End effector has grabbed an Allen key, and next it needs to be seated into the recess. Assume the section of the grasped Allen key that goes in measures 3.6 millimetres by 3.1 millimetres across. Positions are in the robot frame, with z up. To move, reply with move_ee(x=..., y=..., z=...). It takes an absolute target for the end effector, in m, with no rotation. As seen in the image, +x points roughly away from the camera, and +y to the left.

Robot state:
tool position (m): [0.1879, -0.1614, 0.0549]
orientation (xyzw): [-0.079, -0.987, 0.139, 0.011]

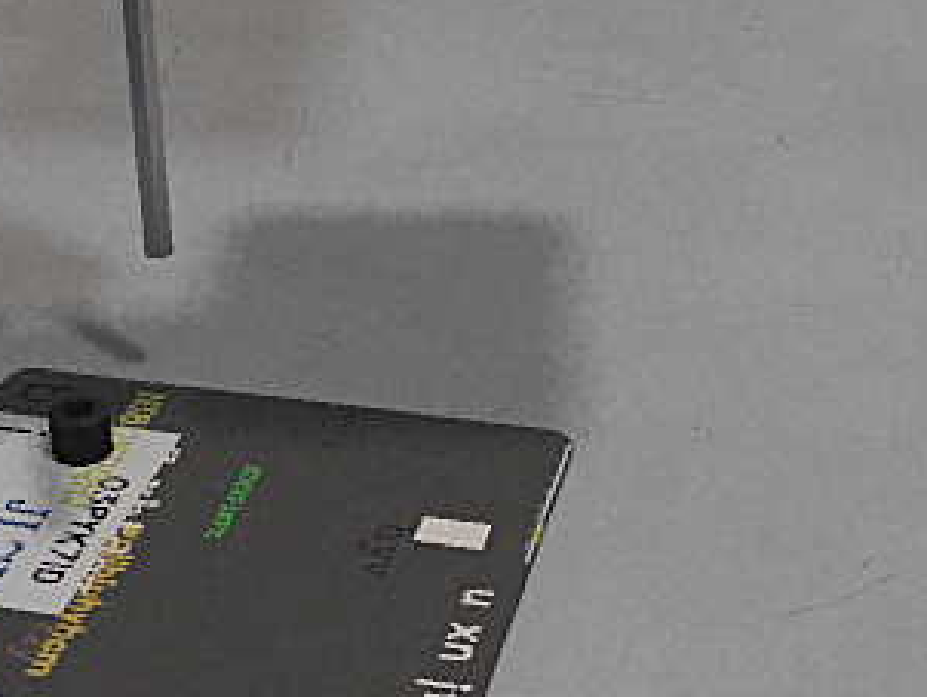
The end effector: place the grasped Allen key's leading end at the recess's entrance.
move_ee(x=0.1697, y=-0.1520, z=0.0456)
